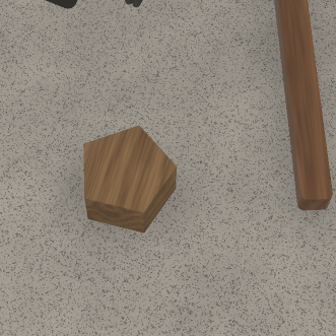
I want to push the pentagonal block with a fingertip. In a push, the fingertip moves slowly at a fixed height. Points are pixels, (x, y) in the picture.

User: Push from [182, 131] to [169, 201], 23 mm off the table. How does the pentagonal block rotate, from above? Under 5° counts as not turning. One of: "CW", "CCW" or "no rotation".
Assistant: CW
